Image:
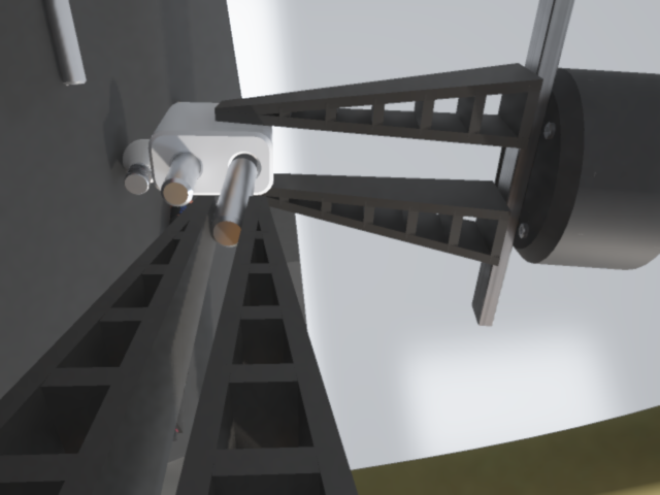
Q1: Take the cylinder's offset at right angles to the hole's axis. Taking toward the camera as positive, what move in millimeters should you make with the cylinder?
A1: -2.8 mm
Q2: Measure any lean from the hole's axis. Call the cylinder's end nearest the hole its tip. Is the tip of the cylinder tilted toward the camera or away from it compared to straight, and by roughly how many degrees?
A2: Toward the camera, 3°
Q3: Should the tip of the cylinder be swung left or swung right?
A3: It should be swung left.
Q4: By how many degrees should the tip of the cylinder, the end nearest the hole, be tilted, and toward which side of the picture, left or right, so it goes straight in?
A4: 3° to the left
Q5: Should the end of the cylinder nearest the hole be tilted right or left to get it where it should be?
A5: left
